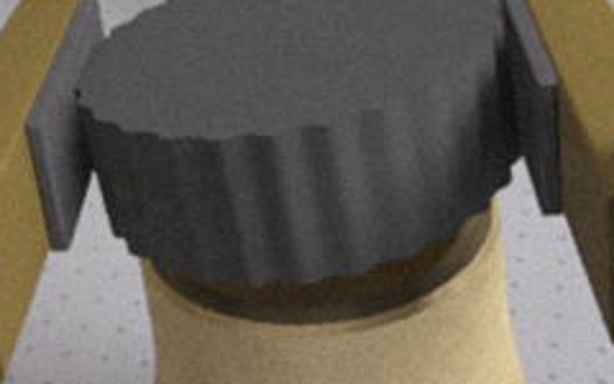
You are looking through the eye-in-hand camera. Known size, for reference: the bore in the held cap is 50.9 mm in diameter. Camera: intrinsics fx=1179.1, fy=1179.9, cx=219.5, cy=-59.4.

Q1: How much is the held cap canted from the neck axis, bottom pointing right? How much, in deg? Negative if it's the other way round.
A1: 4.1

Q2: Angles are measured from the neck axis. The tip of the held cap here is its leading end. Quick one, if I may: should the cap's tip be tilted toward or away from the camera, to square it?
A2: Away

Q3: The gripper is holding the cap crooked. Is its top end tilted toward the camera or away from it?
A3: away
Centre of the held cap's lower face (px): (309, 161)
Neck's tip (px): (314, 210)
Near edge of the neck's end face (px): (328, 323)
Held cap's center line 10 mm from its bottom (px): (295, 95)
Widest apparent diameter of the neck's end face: 350 px
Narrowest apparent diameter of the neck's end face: 199 px
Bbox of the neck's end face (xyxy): [144, 123, 491, 325]
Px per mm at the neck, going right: 7.3
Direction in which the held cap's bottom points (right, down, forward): [0.20, 0.94, 0.29]
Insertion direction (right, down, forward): [0.13, 0.93, 0.34]
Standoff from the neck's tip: 7.6 mm
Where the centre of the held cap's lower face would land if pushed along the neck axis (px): (314, 209)
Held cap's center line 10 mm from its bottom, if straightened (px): (301, 96)
